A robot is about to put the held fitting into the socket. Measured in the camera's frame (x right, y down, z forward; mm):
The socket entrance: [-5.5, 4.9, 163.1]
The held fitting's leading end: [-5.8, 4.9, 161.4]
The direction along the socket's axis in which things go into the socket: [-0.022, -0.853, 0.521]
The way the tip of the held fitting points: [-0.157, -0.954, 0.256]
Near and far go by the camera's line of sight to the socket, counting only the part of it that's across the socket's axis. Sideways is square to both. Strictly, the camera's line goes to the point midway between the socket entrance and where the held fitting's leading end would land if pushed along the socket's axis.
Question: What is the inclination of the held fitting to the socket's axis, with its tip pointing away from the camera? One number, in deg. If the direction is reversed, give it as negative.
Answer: -16
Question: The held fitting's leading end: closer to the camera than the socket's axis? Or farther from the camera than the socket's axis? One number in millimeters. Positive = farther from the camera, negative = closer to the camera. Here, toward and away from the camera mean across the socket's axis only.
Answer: -1
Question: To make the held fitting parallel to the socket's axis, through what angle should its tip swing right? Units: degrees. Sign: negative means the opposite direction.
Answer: 8
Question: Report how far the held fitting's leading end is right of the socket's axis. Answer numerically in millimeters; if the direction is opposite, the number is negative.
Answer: 0
